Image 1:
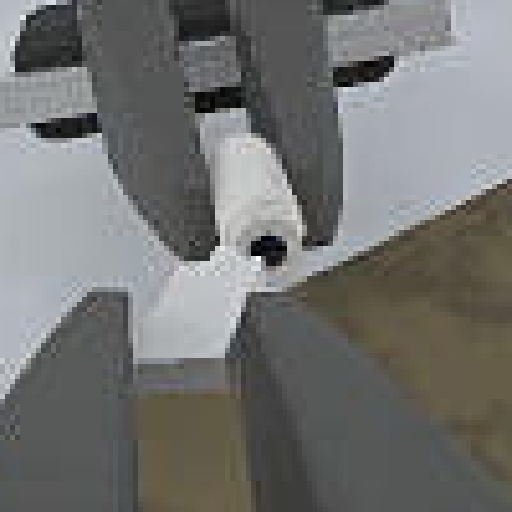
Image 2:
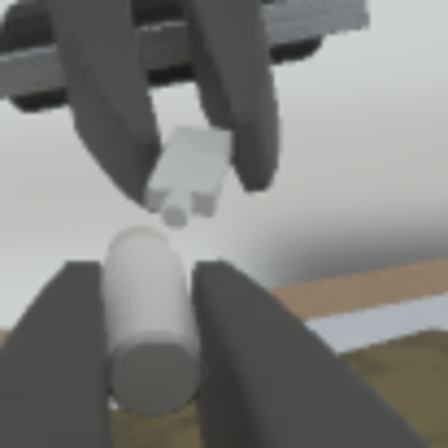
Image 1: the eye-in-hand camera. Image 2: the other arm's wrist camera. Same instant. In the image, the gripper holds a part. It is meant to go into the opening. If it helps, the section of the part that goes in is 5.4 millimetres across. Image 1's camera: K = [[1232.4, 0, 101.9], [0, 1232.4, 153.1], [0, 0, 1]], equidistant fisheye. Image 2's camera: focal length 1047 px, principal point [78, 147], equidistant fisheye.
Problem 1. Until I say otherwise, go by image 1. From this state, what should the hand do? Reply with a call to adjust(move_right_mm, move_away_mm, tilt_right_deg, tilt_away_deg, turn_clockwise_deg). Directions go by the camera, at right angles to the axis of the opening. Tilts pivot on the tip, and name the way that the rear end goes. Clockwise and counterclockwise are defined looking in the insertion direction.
adjust(6.3, 4.2, 14, 5, 0)
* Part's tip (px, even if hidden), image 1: [228, 258]
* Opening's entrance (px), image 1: [268, 251]
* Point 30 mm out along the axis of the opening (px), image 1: [293, 335]
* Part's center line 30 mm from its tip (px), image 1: [191, 343]
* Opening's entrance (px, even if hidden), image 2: [139, 254]
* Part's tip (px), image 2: [174, 217]
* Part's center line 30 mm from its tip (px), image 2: [197, 155]
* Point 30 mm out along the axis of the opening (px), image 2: [131, 192]
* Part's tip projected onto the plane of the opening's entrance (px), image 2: [178, 235]
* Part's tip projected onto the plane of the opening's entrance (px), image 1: [224, 238]

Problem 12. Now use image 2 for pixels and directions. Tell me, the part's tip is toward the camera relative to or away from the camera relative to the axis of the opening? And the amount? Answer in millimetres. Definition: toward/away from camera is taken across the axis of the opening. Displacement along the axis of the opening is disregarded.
Toward, 2.4 mm

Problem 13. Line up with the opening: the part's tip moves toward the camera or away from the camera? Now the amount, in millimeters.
Away, 2.4 mm
